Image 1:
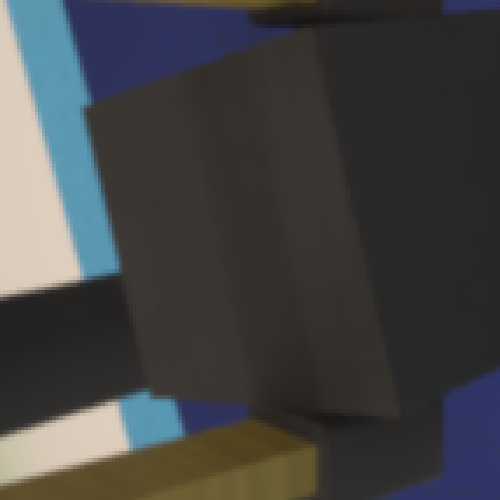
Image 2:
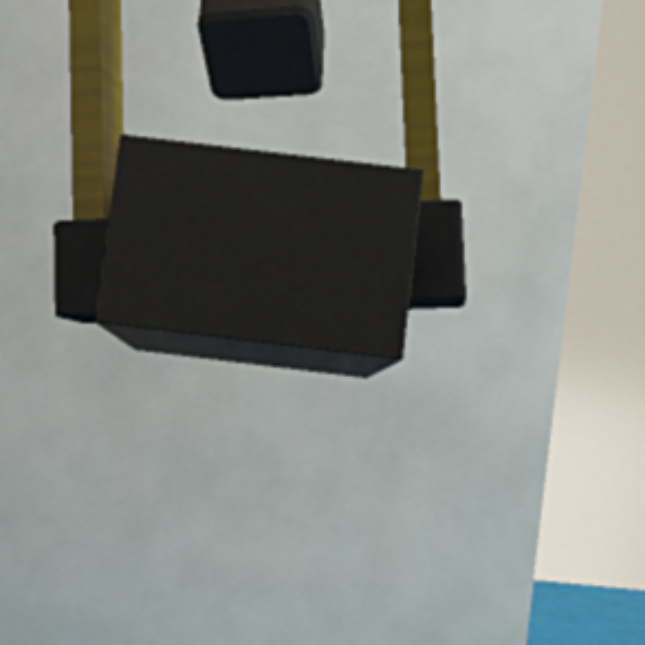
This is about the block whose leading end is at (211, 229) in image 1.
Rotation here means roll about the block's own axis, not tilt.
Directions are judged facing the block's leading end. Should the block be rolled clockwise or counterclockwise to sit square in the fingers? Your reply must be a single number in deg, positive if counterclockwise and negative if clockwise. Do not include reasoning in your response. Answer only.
8.6
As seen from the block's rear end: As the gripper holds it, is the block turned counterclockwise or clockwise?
Counterclockwise
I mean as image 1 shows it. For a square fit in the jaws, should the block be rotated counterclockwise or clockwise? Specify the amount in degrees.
Clockwise, 8.6°
